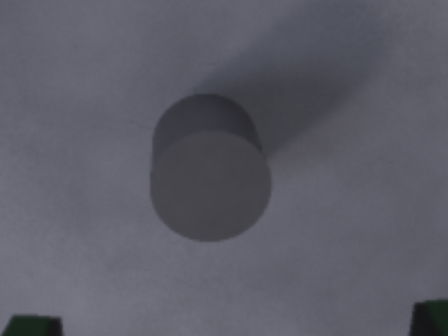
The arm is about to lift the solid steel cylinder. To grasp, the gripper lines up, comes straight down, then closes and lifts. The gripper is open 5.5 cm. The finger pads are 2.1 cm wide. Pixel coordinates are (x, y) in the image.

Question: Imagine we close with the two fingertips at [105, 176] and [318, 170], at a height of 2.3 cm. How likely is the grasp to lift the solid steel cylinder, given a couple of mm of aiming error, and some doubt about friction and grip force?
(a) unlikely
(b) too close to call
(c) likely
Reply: c
